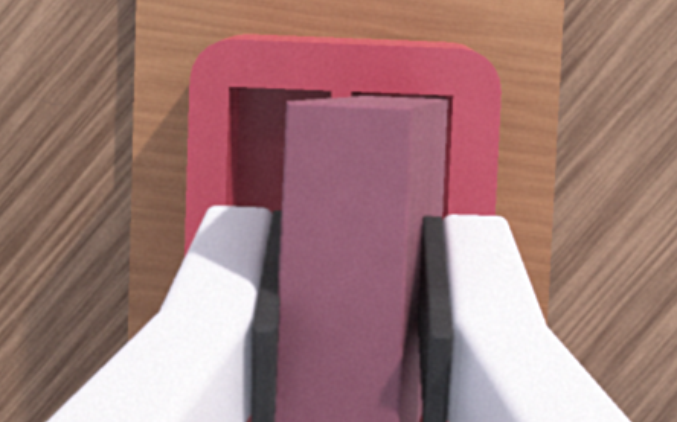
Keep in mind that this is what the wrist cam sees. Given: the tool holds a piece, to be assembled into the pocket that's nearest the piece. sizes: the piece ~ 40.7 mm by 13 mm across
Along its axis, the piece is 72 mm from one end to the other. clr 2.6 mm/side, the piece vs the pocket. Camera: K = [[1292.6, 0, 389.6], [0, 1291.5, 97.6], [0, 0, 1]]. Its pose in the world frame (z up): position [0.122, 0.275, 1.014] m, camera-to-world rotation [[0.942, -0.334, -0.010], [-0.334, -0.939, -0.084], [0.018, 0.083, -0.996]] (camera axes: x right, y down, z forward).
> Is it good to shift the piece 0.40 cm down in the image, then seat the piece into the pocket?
No. Tilt the piece's rear end 6.4° right and 4.2° down in the image, pivoting on its tip. Then make that move, and push it straight in.

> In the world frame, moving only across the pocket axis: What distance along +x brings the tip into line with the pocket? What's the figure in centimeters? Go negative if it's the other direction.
-0.13

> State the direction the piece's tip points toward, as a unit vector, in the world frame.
[0.08, -0.11, -0.99]

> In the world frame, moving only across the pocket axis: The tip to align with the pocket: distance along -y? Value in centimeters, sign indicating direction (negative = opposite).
0.38

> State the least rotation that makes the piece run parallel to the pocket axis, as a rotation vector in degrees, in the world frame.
[6, 5, 0]

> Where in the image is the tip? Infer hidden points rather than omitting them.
(400, 227)

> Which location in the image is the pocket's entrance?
(396, 221)

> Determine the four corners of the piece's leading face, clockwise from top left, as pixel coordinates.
(365, 95), (447, 99), (436, 359), (353, 353)

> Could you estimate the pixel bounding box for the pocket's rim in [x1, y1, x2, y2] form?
[340, 91, 453, 349]

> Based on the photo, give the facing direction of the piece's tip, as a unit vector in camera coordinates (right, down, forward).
[0.09, -0.01, 1.00]

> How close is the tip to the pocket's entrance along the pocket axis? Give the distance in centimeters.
Can't tell exactly when looking along the axis: probably 0.90 to 3.30 cm. A look from the side would settle it.

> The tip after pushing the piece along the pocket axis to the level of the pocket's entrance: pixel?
(396, 199)

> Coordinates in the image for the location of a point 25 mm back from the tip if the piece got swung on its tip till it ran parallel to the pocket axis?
(405, 260)
